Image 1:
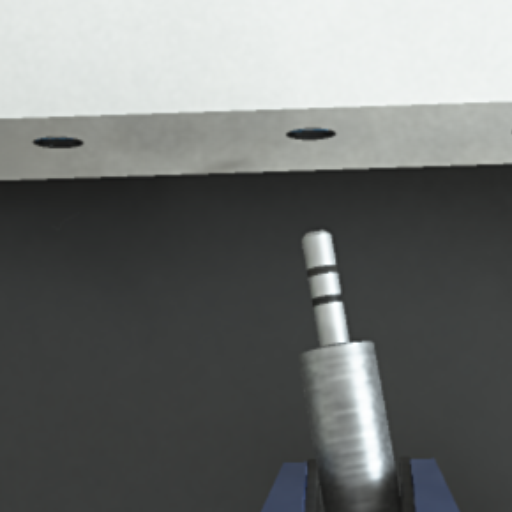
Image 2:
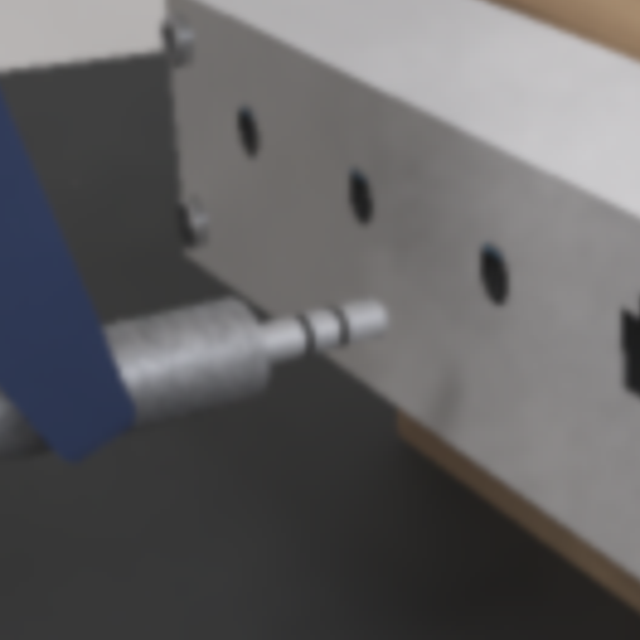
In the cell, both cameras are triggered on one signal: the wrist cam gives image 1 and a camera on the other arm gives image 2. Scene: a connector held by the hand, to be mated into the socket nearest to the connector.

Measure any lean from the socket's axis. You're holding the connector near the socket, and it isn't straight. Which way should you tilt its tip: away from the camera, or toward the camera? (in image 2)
toward
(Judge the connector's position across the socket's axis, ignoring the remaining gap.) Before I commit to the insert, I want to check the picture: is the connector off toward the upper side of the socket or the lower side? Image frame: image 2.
It's off toward the lower side in the picture.
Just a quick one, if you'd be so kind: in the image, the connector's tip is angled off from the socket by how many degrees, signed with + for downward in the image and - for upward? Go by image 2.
-3°
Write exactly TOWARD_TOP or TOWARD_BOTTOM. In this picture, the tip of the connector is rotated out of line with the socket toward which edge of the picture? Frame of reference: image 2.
TOWARD_TOP
